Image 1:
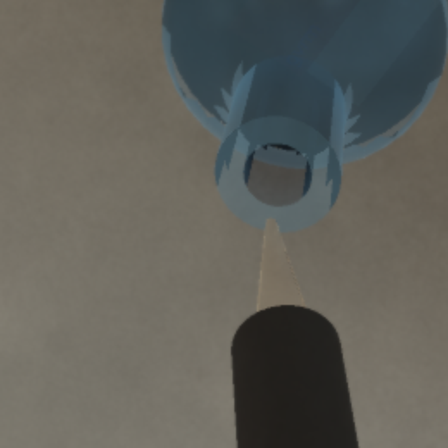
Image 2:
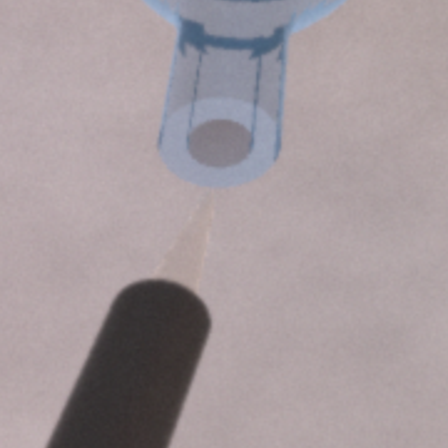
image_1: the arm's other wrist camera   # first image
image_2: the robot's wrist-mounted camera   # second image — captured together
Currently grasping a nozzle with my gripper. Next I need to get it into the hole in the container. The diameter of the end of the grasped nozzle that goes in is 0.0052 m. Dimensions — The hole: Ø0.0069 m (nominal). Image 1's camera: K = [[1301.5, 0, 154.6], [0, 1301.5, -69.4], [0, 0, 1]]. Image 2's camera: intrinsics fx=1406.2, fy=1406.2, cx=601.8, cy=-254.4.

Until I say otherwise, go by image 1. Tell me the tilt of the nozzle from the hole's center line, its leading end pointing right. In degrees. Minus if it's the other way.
-10

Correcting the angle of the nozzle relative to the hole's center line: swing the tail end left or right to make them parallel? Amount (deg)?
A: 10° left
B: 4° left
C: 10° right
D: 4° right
A

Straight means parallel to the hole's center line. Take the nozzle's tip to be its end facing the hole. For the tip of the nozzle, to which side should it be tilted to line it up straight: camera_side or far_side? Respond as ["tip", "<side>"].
["tip", "far_side"]

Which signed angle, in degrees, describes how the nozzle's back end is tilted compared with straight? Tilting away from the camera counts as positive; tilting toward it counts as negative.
+7°

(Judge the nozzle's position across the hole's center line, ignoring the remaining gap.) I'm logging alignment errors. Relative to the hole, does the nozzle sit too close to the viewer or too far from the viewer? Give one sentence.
It sits too far from the viewer.

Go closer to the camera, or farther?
Closer.
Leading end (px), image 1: (270, 222)
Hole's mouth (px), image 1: (277, 175)
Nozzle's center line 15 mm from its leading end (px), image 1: (283, 328)
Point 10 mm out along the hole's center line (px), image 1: (269, 221)
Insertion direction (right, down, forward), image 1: [0.17, -0.25, 0.95]
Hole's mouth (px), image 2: (220, 143)
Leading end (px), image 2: (211, 193)
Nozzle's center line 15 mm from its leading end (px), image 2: (168, 299)
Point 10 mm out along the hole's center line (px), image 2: (211, 215)
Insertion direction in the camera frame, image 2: [-0.15, -0.47, 0.87]
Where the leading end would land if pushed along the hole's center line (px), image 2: (218, 136)
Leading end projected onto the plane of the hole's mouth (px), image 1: (277, 184)

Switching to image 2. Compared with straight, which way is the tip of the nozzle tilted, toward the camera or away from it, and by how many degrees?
Away from the camera, 6°

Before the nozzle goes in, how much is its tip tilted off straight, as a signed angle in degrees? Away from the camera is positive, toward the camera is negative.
+6°
